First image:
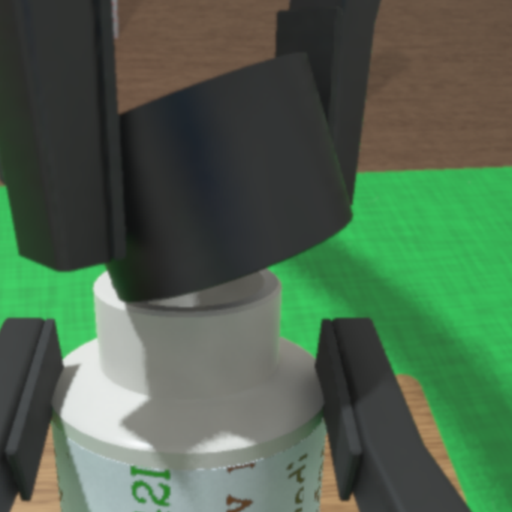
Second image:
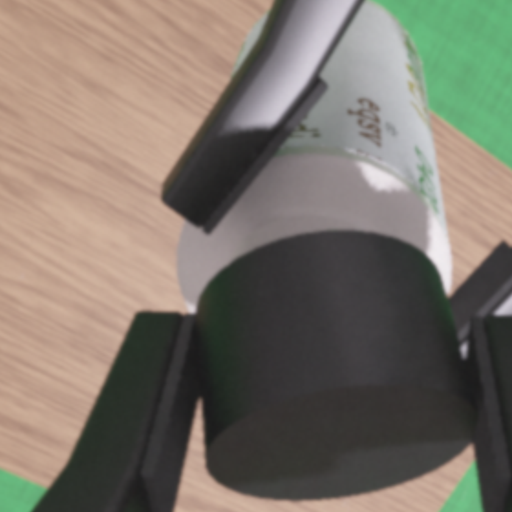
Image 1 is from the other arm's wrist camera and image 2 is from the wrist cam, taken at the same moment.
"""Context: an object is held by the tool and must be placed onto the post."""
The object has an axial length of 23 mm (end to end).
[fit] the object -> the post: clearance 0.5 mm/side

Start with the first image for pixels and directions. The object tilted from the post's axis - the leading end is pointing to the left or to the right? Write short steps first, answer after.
Leading end at (233, 255)
20 mm back along its center line: (188, 126)
If it were straight, that would be at (235, 117)
The difference has a component of 47.3 px to the left
At about 7.02 px/mm, that's 47.3 / 7.02 = 6.7 mm
Its tail end leans asin(6.7 / 20) = 20° that way, so its leading end points to the right
So: right

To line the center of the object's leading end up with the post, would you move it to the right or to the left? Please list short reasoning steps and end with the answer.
Leading end at (233, 255), post at (188, 279)
Gap along the axis ≈ 7.8 mm
Pushed straight on, it lands at (232, 303)
Its miss has a component of 44.3 px to the right
Scale that way ≈ 6.02 px/mm
Offset = 44.3 / 6.02 = 7.4 mm
So: left

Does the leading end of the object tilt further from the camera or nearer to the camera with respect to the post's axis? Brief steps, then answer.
If it were straight, the object would be seen about 74° from end-on
It's seen about 81° from end-on
Its tail end leans 81 - 74 = 7° further from the camera, so its leading end points nearer to the camera
So: nearer

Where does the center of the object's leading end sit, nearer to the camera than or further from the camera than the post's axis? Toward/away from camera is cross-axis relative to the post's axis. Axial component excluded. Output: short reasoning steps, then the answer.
The first image: leading end at (233, 255), post at (188, 279)
The second image: leading end at (321, 308), post at (308, 344)
Let g be the gap along the axis, d the offset away from the first image's camera, and s the offset to the right in the first image
s ≈ 7.3 mm
In the first image it looks 3.5 mm out along the axis: 0.95 g + 0.31 d - 0.01 s = 3.5
In the second image it looks 1.5 mm across the axis (right is positive): -0.61 d - 0.79 s = 1.5
Solving: g = 7.6 mm, d = -11.9 mm
So: nearer

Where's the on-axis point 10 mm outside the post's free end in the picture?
(187, 222)

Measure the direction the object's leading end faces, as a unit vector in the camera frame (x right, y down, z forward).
[0.34, 0.91, 0.26]

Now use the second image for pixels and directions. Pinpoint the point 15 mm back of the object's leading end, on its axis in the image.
(335, 396)

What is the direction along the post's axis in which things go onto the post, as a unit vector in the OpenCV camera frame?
[0.02, -0.65, 0.76]

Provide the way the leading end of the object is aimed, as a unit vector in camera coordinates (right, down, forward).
[-0.15, -0.85, 0.50]

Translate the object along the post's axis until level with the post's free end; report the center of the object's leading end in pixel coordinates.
(323, 278)

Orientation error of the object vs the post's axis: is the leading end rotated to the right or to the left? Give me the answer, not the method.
left
